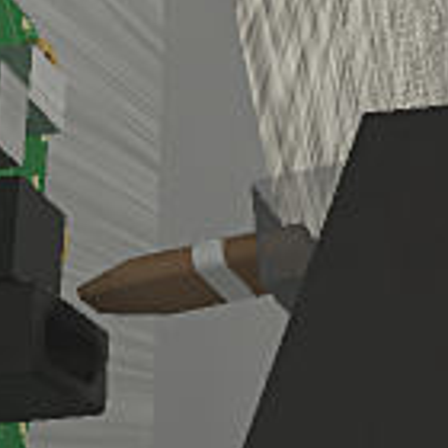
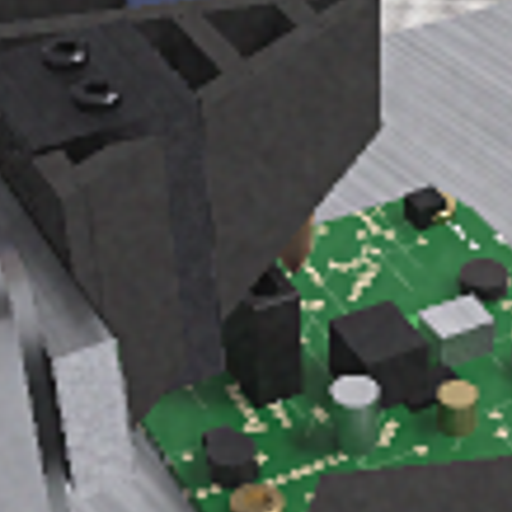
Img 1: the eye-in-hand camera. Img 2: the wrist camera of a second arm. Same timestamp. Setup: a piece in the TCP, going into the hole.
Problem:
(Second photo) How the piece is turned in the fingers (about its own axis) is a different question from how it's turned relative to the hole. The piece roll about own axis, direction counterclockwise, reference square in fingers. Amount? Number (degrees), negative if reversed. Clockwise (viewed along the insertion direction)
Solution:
-1.0
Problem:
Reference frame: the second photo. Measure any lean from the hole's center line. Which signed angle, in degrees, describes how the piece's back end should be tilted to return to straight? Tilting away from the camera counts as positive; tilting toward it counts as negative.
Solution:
-3.7°
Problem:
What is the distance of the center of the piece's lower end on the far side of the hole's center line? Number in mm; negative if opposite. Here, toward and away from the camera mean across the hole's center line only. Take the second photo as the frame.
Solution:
0
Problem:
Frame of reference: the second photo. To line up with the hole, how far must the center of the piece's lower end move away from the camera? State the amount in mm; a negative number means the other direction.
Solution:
0
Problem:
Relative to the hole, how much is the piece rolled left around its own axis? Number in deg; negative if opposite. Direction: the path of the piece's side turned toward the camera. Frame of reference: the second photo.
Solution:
0.9
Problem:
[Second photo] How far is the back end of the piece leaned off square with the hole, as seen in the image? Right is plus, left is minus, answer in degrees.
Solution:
4.1°
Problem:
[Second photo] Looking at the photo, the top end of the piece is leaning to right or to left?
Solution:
right
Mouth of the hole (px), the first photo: (75, 350)
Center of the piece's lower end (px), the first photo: (89, 300)
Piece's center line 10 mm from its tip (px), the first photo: (213, 274)
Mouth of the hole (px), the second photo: (251, 269)
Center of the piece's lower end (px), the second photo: (288, 264)
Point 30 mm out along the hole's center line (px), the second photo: (240, 58)
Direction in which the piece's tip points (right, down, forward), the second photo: [-0.06, 0.80, 0.60]
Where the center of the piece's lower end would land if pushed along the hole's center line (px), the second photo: (288, 266)
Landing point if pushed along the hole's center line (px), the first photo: (86, 300)
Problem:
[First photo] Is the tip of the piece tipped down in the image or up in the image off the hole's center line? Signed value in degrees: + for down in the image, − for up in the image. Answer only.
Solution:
5.6
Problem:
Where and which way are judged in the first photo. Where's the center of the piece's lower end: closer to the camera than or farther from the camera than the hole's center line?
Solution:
Farther
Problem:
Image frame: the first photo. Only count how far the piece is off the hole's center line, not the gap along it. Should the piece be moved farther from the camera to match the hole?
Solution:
No
